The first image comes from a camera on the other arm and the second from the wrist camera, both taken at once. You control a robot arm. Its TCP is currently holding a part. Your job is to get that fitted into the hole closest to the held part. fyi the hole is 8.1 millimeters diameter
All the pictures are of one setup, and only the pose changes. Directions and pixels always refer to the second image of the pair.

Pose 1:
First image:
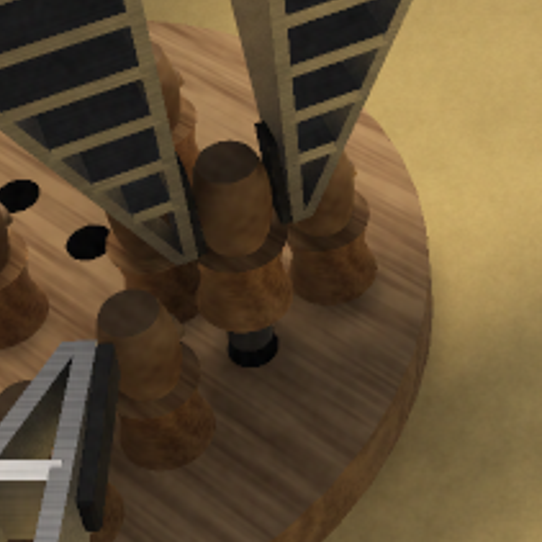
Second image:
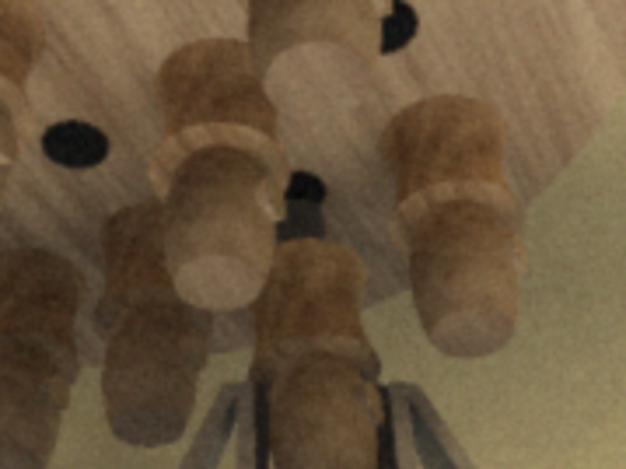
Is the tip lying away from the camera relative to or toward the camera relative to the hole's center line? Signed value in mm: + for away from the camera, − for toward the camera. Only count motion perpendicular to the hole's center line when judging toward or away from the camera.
0
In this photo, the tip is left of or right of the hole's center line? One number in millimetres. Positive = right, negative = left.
0
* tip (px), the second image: [294, 218]
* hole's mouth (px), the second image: [293, 193]

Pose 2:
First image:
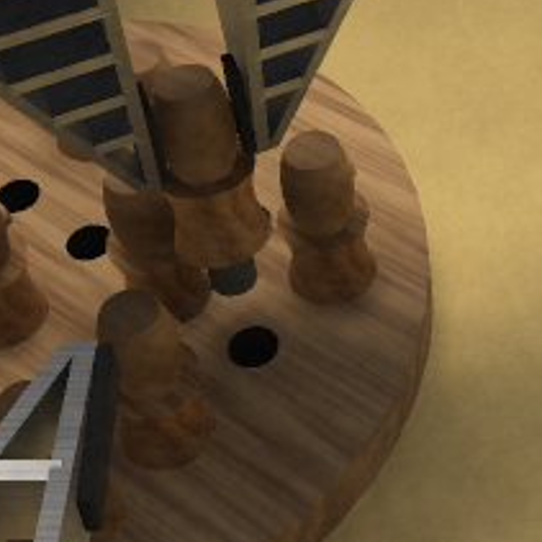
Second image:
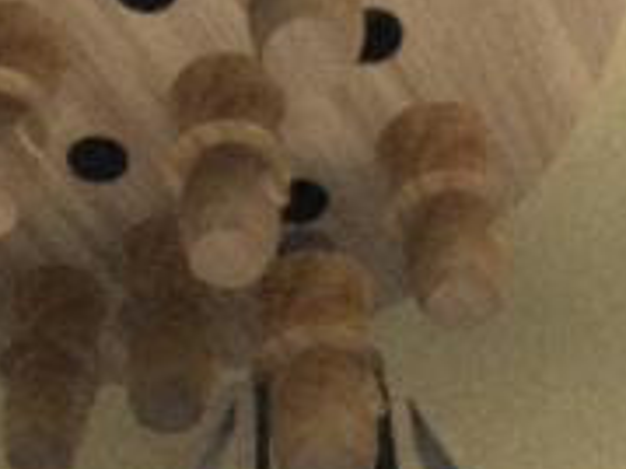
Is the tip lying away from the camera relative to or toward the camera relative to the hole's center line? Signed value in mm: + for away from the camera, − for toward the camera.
-3
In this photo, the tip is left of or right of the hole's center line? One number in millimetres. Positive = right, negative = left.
0
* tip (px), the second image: [304, 251]
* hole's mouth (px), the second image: [298, 202]
